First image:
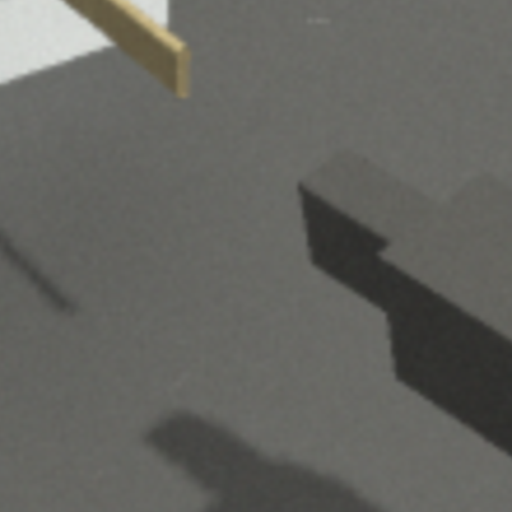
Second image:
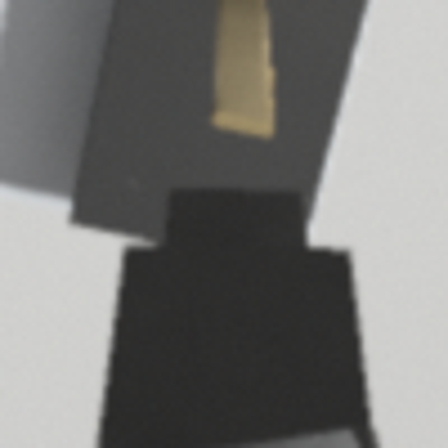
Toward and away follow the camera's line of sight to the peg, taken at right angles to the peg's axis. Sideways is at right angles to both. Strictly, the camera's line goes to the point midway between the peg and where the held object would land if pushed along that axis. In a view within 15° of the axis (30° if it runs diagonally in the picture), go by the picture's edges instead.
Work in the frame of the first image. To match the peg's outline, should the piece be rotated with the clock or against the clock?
with

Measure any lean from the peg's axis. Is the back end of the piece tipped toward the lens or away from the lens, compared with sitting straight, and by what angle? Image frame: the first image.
Away from the lens, 4°

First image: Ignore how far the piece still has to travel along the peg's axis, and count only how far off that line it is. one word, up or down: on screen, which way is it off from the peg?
down

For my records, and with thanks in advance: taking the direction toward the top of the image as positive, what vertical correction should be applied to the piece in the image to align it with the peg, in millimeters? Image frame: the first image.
+1.2 mm

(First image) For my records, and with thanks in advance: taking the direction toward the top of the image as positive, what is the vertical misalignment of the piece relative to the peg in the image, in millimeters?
-1.2 mm

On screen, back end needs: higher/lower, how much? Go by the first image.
Lower, 6°

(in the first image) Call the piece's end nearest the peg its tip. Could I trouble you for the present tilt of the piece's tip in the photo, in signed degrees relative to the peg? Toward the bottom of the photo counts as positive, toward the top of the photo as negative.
+6°

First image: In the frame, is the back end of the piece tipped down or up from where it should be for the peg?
up
